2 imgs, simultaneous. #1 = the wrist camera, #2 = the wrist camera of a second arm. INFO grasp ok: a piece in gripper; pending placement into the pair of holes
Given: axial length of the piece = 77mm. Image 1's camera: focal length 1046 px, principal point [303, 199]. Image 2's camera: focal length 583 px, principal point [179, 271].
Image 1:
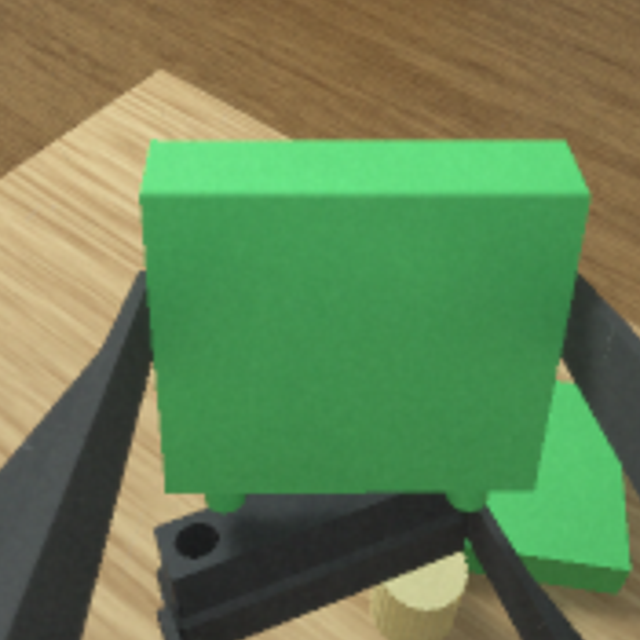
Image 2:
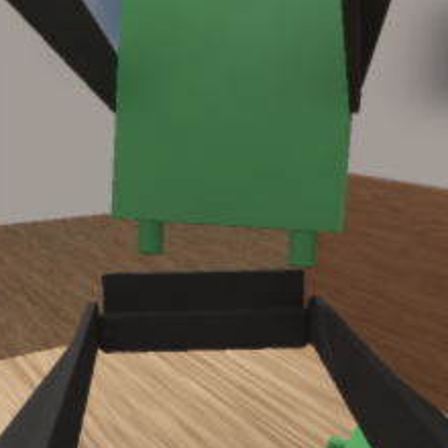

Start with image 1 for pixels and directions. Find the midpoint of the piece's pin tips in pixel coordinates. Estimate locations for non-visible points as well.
[346, 497]

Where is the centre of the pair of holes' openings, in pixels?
[308, 498]

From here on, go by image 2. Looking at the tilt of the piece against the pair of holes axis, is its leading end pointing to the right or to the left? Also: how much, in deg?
left, 4.7°

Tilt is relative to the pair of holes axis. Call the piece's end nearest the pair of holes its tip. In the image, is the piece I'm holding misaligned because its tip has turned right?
No

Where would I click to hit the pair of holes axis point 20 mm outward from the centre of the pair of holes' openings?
[200, 208]

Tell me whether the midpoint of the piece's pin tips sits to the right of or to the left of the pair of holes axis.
right

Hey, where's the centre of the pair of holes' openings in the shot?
[202, 271]

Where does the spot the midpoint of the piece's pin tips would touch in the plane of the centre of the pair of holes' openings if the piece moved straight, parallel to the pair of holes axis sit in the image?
[222, 271]

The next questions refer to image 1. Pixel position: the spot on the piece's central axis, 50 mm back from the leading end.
[356, 299]

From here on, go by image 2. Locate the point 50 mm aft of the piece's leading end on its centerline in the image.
[233, 92]

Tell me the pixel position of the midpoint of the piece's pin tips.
[222, 260]

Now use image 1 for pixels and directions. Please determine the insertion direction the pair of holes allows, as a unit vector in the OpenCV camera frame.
[0.08, 0.85, 0.52]

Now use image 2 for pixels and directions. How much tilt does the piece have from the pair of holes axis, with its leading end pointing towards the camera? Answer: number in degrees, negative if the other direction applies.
-3.3

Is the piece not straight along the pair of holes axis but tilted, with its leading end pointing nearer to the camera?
no

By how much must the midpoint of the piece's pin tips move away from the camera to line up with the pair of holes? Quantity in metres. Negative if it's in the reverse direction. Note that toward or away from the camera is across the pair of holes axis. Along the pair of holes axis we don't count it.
0.0058

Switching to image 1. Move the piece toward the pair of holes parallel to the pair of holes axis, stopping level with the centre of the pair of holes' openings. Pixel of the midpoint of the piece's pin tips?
[347, 510]

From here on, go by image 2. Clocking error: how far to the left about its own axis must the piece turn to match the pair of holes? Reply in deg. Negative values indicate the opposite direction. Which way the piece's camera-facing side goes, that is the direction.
-21.2

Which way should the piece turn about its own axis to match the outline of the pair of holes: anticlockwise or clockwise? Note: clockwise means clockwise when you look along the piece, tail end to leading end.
anticlockwise

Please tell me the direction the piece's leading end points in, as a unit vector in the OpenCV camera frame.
[-0.06, 0.99, 0.10]

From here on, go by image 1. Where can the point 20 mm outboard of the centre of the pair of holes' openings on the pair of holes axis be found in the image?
[300, 425]

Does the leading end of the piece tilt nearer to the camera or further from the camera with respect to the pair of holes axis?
further

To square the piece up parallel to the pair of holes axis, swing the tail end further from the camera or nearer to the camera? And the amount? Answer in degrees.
further, 2.1°

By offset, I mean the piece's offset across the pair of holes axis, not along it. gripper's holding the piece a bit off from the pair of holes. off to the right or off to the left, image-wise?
to the right

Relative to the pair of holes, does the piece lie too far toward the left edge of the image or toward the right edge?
It lies too far toward the right edge.
